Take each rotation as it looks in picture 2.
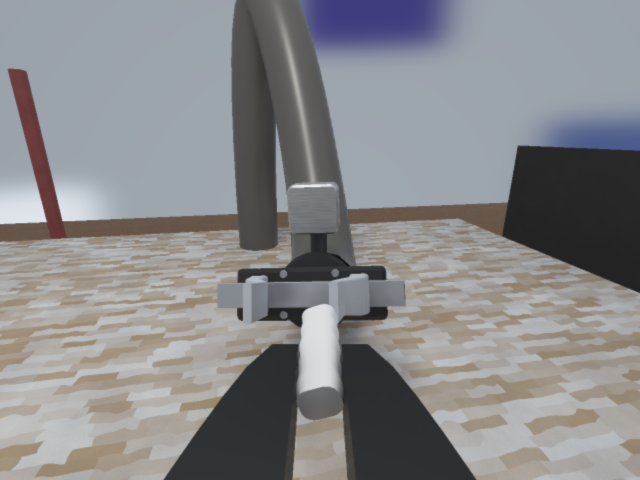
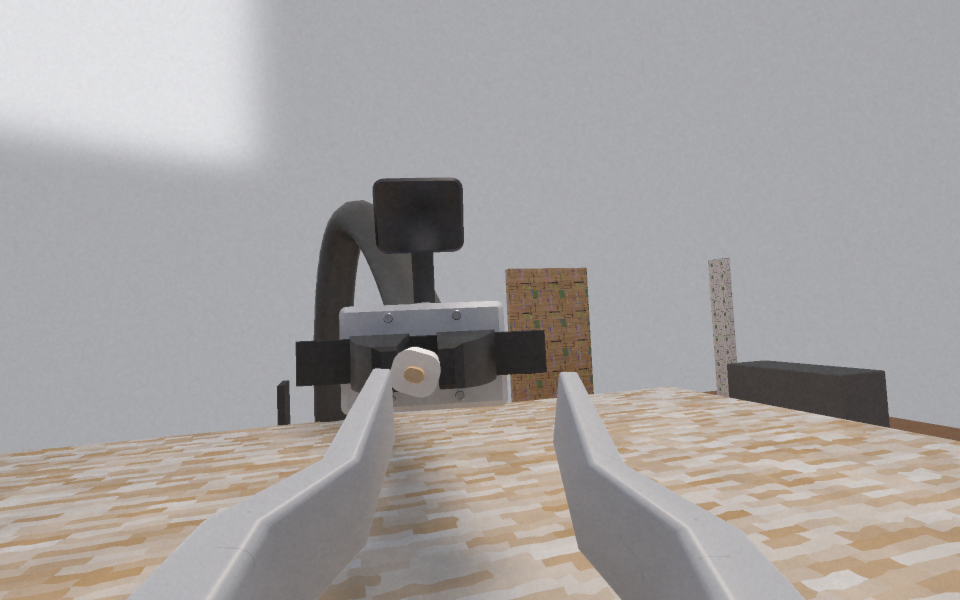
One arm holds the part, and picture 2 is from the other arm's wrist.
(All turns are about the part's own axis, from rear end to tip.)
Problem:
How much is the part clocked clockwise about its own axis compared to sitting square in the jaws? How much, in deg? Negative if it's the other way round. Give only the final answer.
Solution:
19

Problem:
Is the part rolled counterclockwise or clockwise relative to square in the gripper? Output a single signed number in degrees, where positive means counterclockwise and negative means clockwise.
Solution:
-19

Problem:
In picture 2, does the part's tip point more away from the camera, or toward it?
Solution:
toward
